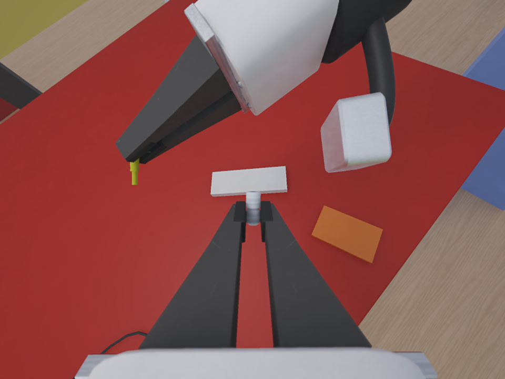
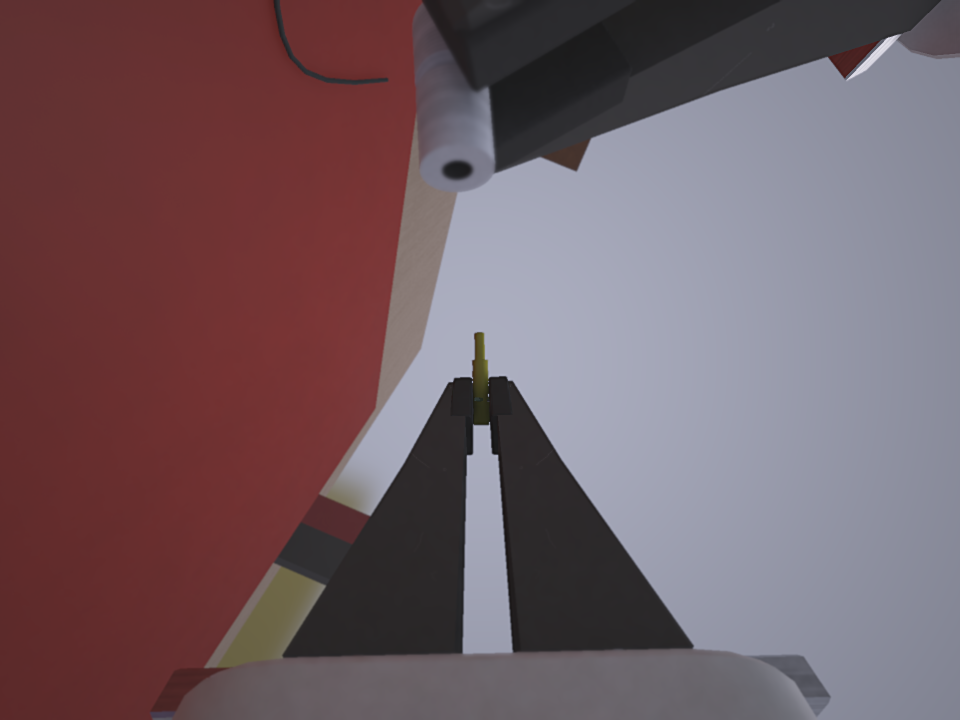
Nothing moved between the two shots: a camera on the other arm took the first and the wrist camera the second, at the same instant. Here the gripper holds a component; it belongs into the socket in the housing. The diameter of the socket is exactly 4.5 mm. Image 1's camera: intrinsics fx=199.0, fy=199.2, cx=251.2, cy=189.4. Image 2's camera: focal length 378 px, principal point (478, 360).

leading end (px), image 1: (134, 184)
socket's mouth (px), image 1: (253, 191)
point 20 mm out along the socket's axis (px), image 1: (253, 163)
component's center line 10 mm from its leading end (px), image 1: (134, 171)
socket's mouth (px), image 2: (457, 170)
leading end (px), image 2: (479, 333)
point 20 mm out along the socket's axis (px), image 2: (466, 311)
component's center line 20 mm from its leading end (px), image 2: (480, 385)
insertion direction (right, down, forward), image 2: [-0.07, -0.99, 0.13]
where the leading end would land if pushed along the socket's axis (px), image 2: (478, 323)
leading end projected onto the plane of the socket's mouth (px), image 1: (135, 189)

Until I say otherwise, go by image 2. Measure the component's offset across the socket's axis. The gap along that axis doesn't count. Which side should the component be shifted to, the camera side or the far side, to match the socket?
The camera side, 93 mm.

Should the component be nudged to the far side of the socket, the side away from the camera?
No
